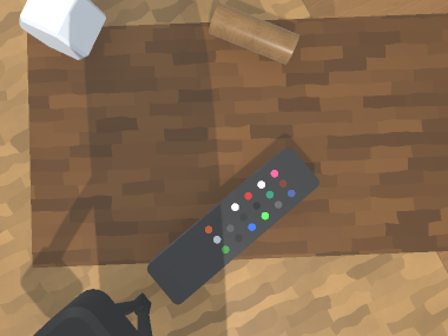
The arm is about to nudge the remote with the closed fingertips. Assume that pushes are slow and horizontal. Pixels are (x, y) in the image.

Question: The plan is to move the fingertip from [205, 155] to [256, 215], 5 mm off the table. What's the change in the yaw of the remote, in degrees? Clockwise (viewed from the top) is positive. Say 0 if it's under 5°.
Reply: 24
